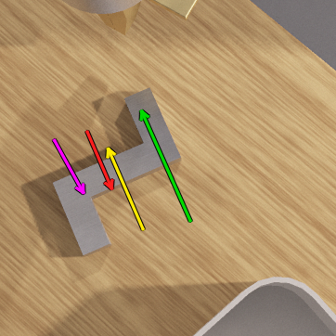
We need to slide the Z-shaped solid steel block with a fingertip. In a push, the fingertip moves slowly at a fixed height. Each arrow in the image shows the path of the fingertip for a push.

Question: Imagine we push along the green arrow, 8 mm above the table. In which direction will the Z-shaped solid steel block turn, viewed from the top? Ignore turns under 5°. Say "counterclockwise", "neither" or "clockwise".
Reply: counterclockwise
